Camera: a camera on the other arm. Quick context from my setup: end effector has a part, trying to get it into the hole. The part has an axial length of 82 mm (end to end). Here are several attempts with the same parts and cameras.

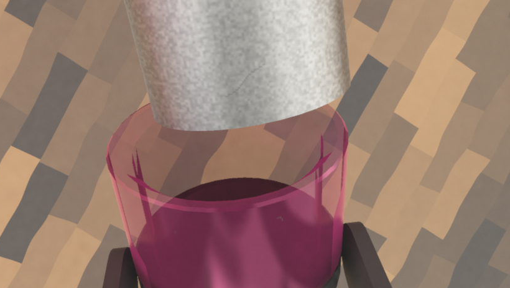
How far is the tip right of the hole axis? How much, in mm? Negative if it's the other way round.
+4.4
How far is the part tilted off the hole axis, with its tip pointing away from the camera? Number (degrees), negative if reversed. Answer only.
-12
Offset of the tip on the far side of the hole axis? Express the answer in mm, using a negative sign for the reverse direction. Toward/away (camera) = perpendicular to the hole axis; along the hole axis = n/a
+1.0

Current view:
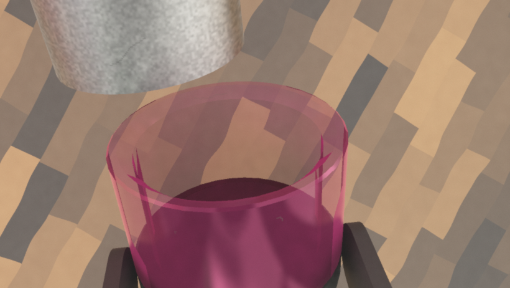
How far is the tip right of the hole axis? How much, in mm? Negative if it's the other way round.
-10.0
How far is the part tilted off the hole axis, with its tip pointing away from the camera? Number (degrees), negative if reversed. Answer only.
0
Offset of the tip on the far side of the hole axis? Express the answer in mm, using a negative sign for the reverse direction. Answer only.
+9.8

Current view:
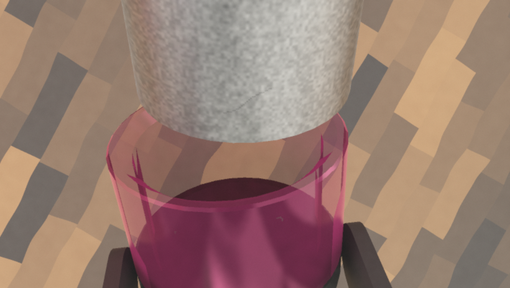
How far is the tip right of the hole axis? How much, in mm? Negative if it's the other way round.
+3.3
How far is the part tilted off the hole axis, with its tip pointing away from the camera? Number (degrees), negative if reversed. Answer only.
+6
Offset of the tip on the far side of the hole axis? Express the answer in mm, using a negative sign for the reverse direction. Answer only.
-2.2

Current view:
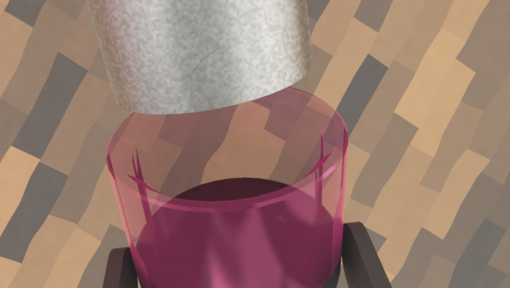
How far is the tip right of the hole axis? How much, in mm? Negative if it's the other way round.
-1.1
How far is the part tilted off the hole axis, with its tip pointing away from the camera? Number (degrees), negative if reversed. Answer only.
-9
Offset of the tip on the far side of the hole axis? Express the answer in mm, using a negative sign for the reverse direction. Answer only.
+2.2
